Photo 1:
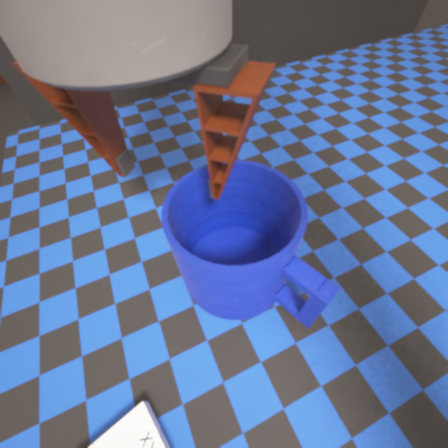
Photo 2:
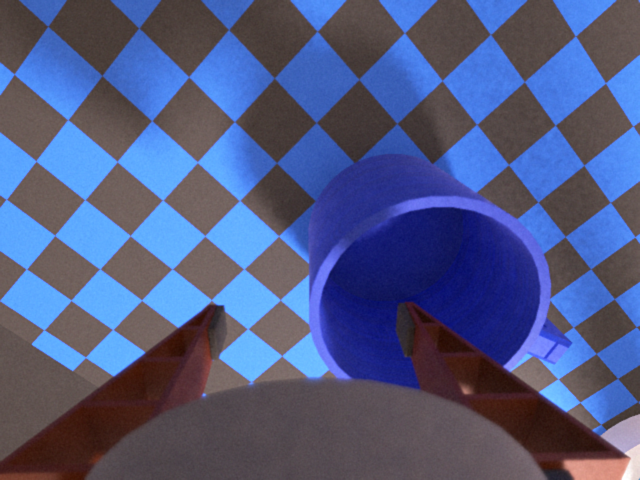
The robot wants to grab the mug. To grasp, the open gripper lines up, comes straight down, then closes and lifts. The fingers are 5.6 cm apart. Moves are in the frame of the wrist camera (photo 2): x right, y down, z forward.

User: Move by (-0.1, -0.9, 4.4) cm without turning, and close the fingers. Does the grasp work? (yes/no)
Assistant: yes

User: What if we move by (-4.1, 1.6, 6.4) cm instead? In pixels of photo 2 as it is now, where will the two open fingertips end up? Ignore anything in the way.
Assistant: (174, 326) and (289, 324)

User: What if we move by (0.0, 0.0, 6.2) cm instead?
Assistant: (256, 293) and (371, 292)

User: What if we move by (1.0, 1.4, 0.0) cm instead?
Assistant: (258, 360) and (428, 358)

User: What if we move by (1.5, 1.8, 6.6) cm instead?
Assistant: (288, 328) and (400, 327)

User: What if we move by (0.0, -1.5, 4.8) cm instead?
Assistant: (251, 265) and (376, 263)

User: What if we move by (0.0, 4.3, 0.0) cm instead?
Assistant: (226, 449) and (396, 445)

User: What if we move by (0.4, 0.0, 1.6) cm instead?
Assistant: (247, 310) and (399, 308)

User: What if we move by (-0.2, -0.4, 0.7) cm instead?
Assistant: (223, 302) and (385, 300)
